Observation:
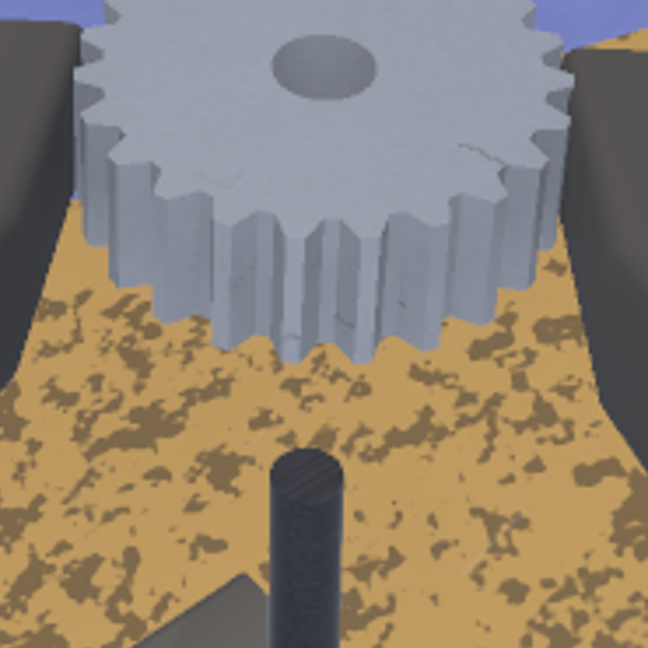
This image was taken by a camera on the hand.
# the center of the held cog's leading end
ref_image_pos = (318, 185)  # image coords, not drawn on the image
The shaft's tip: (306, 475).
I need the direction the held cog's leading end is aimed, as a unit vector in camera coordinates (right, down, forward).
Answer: [-0.03, 0.87, 0.50]

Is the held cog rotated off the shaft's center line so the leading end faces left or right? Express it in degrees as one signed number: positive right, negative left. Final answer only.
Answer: -1

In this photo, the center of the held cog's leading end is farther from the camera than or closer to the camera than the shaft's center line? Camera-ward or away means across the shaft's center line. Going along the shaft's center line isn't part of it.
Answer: closer

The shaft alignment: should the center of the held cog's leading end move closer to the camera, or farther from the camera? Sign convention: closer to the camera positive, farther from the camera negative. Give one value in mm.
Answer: -4.3

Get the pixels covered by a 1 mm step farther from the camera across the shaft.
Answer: 10.4

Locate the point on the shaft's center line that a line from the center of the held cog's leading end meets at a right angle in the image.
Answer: (312, 144)

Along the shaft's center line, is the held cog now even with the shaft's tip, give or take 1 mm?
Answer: no

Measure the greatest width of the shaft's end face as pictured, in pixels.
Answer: 75

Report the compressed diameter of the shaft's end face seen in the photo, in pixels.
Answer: 56

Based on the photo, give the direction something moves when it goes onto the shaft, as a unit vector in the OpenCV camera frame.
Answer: [-0.01, 0.89, 0.46]

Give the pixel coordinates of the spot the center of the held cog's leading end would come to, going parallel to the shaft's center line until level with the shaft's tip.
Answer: (312, 521)

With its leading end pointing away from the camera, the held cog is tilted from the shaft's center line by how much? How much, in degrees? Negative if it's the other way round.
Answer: 2

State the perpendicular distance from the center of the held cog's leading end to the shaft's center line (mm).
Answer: 4.3

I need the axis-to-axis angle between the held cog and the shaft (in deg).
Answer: 3
